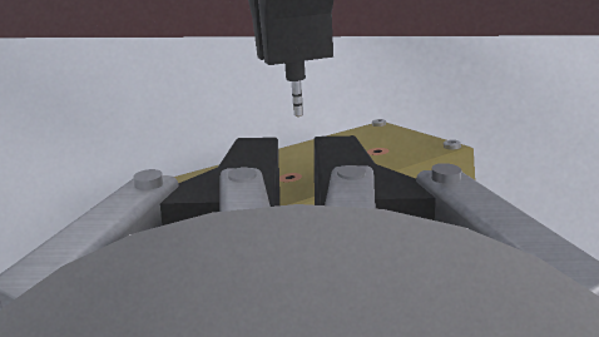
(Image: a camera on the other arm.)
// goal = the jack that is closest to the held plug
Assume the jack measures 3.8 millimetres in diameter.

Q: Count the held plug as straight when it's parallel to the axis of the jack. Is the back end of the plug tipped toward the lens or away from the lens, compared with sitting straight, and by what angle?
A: Toward the lens, 6°
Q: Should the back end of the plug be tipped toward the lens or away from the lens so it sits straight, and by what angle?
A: Away from the lens, 6°
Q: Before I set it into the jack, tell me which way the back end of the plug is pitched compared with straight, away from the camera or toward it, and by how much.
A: Toward the camera by 6°
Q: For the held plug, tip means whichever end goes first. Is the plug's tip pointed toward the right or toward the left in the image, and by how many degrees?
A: Toward the left, 2°
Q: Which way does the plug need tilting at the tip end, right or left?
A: Right
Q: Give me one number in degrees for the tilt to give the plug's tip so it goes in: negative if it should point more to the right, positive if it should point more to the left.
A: -2°
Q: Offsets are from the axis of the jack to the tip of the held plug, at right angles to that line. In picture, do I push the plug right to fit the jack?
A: No
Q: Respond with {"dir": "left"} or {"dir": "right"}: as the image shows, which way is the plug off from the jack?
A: {"dir": "right"}
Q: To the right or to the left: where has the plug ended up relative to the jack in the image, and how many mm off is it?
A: To the right, 6.1 mm
